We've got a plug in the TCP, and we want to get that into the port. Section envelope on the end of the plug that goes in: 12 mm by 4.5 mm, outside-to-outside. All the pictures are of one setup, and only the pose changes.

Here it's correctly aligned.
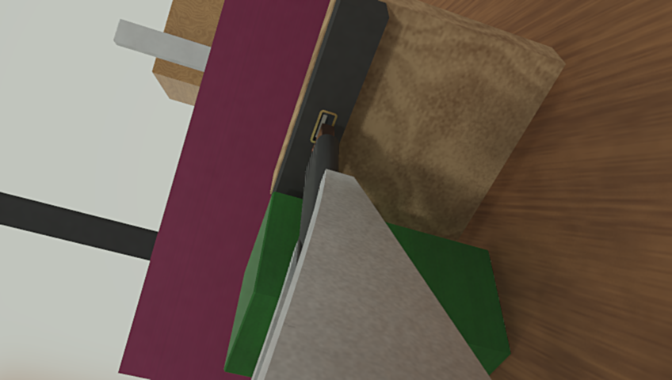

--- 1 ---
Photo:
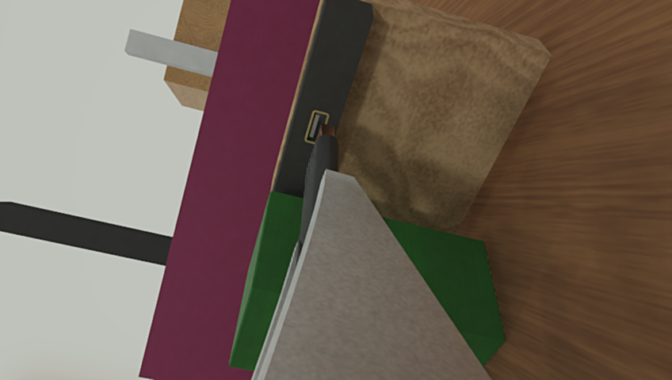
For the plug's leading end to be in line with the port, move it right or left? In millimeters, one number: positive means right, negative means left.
-2.6

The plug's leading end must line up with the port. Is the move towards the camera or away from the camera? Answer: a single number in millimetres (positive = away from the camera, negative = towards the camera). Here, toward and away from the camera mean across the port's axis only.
+3.0

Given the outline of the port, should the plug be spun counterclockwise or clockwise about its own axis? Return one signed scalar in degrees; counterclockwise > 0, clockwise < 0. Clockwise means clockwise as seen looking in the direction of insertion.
+1.4

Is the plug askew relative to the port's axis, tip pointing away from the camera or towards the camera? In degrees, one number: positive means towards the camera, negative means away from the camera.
-0.1

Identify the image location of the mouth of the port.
(316, 127)

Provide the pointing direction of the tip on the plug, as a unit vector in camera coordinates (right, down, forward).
[0.01, -0.58, 0.82]

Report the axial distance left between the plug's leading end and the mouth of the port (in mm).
13.0

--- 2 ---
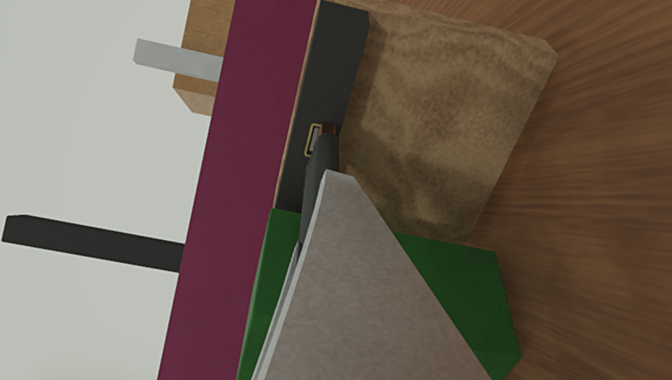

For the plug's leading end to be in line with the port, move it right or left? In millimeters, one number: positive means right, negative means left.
-2.4

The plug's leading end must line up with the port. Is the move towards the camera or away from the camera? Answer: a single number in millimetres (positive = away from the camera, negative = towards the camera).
+4.3

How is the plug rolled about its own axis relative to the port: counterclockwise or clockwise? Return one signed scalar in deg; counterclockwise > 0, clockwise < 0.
-5.1

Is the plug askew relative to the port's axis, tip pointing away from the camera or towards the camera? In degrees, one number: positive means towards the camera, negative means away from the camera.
+1.1

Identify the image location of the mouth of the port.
(316, 141)

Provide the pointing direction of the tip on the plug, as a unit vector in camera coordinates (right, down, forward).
[0.02, -0.59, 0.80]

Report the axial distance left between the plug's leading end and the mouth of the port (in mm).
4.0

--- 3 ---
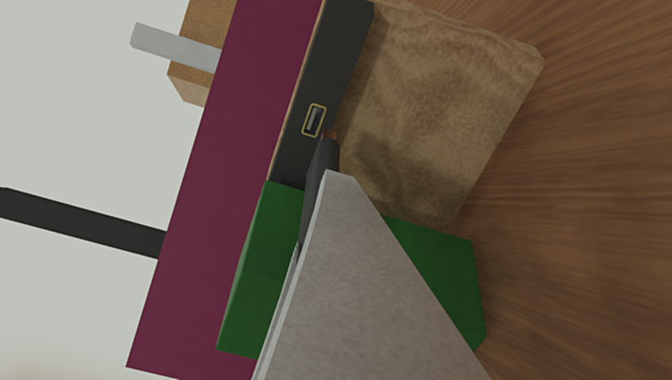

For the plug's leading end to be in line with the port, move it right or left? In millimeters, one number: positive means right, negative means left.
-5.0

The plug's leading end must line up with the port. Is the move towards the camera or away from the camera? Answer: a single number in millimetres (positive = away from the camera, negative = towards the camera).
+1.3

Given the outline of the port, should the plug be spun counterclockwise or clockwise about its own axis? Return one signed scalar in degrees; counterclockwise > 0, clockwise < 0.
0.0

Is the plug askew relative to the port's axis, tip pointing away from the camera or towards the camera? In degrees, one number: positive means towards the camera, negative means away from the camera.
-2.4

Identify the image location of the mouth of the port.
(313, 120)

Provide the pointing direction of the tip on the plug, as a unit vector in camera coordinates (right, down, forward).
[0.03, -0.54, 0.84]

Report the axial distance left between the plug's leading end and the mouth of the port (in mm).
18.8

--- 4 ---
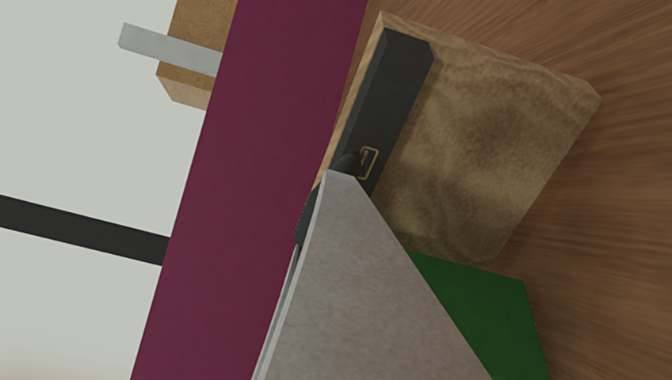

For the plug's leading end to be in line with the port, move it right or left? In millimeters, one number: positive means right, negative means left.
+4.0

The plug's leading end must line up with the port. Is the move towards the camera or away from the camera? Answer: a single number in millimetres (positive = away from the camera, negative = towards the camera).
+1.9

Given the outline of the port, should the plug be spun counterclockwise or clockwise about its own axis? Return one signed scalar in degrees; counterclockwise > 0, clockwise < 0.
0.0

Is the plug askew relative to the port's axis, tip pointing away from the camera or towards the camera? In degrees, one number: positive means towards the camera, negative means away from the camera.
-15.3

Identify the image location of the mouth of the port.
(364, 163)

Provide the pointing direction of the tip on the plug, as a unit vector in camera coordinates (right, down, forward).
[0.27, -0.34, 0.90]

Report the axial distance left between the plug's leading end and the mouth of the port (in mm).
5.3
